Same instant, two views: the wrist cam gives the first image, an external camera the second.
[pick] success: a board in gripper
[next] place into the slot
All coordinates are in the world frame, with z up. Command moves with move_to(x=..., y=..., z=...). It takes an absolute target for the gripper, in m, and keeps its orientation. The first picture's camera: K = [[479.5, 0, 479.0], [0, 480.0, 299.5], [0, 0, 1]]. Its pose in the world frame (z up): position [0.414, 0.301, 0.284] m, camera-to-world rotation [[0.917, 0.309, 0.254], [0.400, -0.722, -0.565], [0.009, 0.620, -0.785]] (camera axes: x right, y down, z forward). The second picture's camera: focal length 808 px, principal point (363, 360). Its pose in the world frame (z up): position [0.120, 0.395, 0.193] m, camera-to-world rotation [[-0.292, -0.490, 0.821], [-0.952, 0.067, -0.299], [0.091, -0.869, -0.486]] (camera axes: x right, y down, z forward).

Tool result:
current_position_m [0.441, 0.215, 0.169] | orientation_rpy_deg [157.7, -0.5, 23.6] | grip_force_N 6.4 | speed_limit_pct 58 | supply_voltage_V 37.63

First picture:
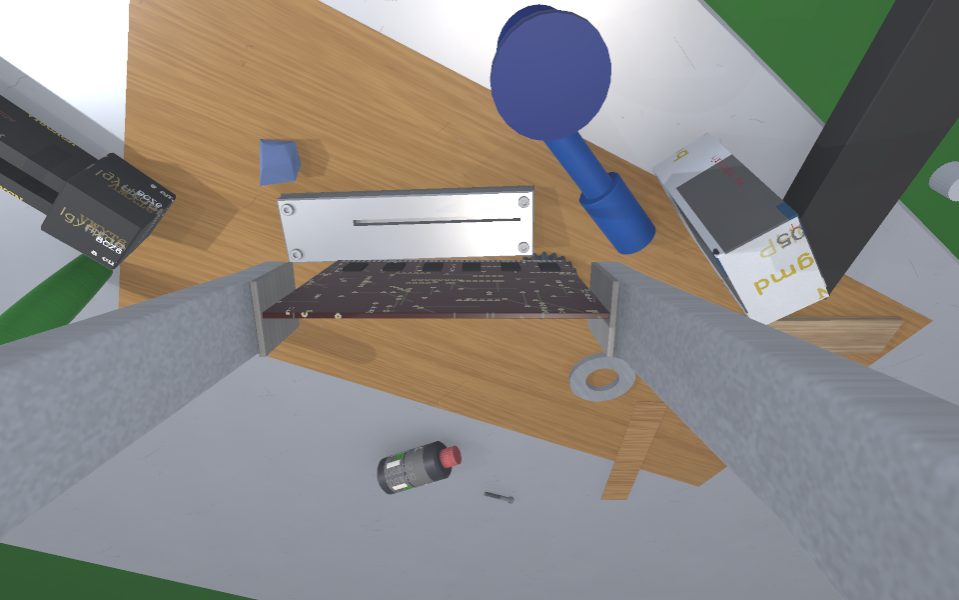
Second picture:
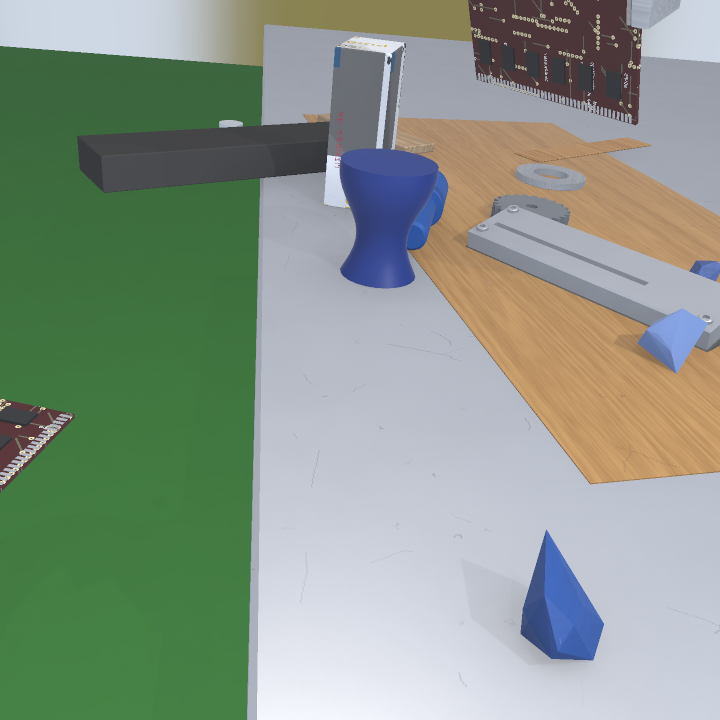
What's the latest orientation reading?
[157.7, -0.5, 23.6]

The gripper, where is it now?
[0.441, 0.215, 0.169]

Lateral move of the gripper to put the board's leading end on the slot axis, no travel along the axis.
move_to(x=0.431, y=0.208, z=0.170)
